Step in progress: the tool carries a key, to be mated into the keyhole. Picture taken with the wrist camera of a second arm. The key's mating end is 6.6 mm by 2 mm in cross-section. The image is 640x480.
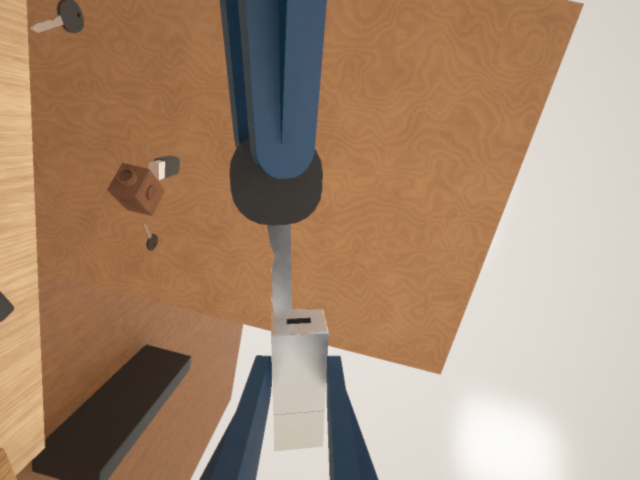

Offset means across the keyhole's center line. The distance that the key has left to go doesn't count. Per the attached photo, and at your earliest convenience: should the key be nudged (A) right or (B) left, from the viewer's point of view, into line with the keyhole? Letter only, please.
A

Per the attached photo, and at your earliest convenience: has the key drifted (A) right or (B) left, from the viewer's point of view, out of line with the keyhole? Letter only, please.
B

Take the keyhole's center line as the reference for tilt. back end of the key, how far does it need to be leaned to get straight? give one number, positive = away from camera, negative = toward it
-2°

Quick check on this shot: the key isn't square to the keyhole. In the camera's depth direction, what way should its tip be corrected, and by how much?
Away from the camera, 2°

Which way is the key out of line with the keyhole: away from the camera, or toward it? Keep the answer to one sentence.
It is out of line away from the camera.

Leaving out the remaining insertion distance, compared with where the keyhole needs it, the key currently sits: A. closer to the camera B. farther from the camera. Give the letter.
B

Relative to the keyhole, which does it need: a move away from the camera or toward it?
toward

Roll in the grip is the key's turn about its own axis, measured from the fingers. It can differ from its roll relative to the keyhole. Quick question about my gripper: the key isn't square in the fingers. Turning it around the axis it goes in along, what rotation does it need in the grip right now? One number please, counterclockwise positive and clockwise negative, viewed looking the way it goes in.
20°

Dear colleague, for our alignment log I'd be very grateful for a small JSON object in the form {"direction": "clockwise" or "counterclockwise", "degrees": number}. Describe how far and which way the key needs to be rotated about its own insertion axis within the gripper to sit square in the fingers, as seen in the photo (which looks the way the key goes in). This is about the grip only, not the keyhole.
{"direction": "counterclockwise", "degrees": 20}

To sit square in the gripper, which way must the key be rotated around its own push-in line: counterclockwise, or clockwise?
It must be rotated counterclockwise, by 20 degrees.
